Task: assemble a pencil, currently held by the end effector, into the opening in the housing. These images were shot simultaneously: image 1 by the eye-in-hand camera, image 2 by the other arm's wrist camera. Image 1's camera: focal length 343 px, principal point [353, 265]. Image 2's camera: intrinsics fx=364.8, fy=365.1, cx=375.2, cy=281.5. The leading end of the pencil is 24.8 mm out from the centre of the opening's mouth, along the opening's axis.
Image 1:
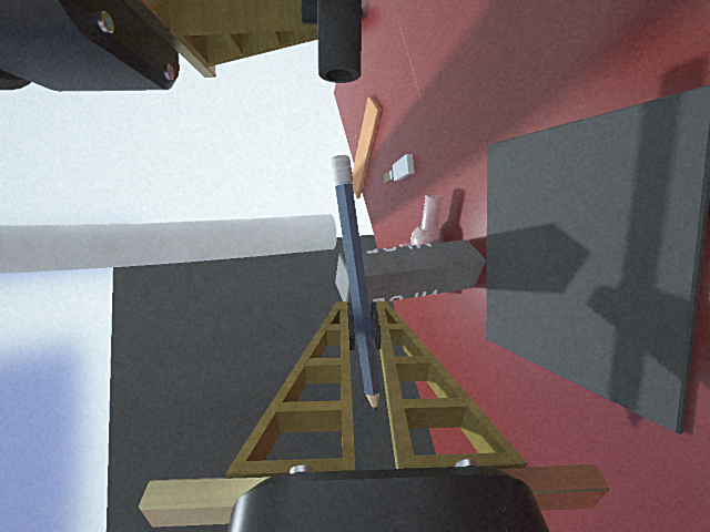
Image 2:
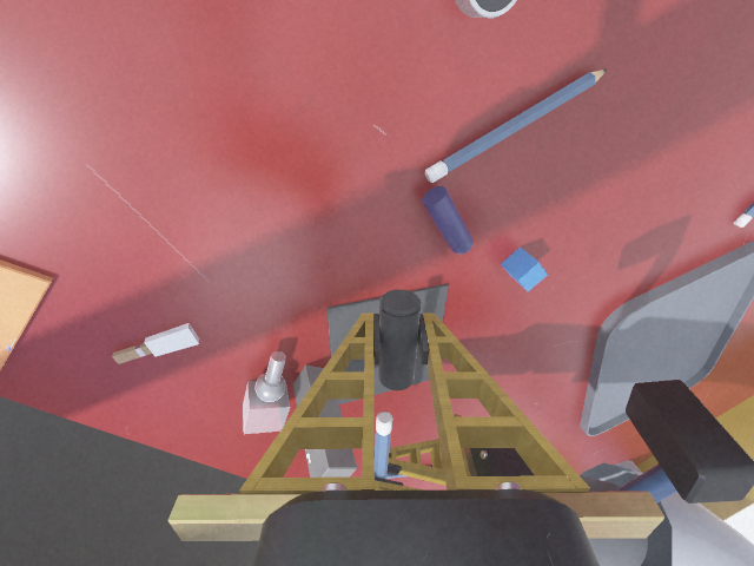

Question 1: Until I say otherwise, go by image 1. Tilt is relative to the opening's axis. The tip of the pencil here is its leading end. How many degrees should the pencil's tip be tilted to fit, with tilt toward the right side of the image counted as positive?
8°
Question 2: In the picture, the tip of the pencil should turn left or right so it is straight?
right
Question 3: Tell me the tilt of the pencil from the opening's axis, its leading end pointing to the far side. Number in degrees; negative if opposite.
-1
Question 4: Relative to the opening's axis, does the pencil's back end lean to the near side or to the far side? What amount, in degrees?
1° to the far side
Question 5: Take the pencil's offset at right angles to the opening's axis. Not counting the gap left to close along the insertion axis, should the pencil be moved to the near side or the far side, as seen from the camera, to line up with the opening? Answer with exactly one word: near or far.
near
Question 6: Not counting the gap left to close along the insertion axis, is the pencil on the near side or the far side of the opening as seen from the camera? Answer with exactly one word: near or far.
far
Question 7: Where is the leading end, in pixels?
[339, 156]
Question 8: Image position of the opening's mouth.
[339, 75]
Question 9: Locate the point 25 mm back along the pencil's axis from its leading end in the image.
[349, 226]
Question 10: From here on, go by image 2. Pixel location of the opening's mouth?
[396, 377]
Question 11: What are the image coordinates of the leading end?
[384, 417]
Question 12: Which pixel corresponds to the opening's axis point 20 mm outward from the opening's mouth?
[394, 409]
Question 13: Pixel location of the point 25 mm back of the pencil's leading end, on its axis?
[382, 444]
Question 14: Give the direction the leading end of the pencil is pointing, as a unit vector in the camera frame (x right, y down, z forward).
[0.02, -0.75, -0.66]
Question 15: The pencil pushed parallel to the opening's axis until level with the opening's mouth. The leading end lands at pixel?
[385, 377]
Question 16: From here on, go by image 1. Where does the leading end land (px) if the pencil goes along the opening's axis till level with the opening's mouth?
[339, 80]
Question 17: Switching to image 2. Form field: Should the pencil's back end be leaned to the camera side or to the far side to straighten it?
The back end should be leaned 8° to the camera side.
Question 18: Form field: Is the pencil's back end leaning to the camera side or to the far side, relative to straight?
The back end leans 8° to the far side.
